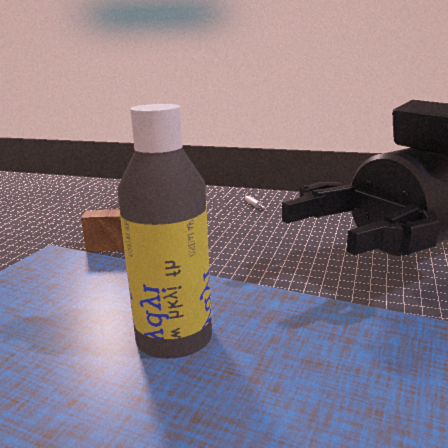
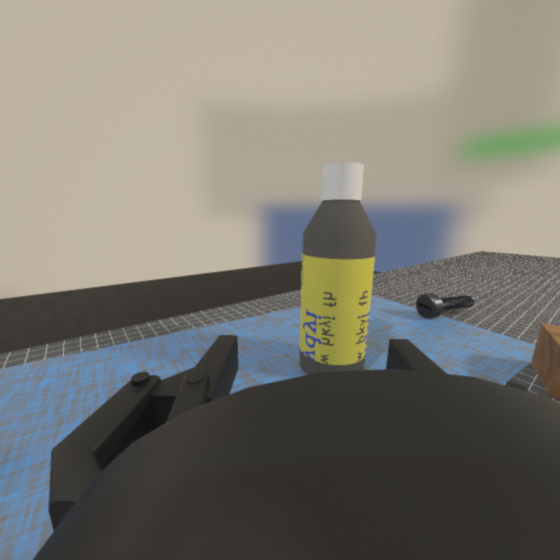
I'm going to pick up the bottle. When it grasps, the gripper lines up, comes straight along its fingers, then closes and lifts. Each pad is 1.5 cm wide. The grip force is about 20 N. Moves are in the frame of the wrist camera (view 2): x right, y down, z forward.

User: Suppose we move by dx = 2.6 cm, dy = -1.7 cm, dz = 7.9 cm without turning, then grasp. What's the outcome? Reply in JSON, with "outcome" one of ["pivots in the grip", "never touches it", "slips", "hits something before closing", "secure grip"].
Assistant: {"outcome": "slips"}

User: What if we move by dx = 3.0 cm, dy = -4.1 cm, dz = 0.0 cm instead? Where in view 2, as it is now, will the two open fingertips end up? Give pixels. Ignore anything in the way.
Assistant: (311, 252) and (462, 254)

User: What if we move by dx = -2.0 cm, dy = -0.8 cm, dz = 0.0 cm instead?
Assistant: (188, 332) and (336, 336)
